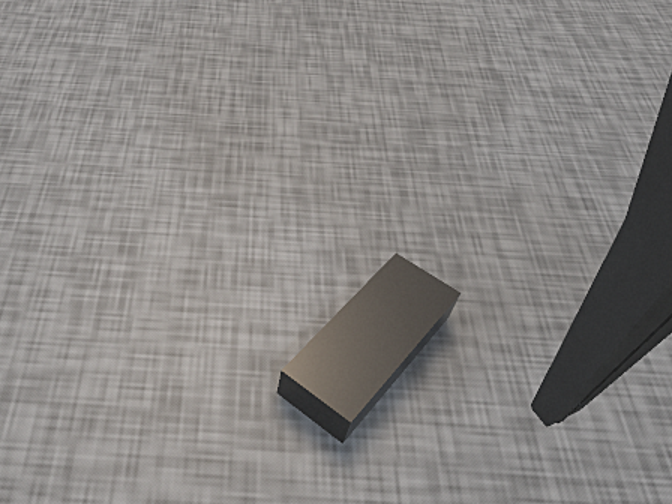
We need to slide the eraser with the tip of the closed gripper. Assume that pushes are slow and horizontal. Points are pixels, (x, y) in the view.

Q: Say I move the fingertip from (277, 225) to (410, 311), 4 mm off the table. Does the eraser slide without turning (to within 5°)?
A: No.
